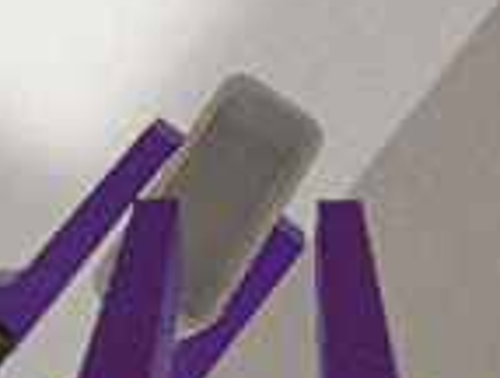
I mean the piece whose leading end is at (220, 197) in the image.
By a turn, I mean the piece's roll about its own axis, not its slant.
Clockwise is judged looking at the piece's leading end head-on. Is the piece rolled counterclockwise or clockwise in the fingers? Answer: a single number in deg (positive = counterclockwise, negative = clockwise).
+5.1
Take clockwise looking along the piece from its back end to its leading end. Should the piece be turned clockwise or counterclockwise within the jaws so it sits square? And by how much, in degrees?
counterclockwise, 5.1°
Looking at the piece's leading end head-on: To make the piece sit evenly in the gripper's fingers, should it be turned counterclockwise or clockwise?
clockwise
